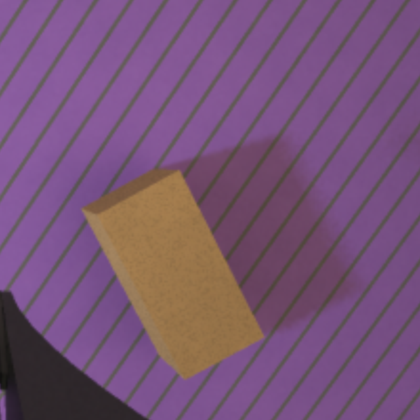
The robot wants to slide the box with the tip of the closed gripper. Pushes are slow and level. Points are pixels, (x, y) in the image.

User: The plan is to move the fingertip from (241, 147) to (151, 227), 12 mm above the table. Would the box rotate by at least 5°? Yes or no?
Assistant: Yes
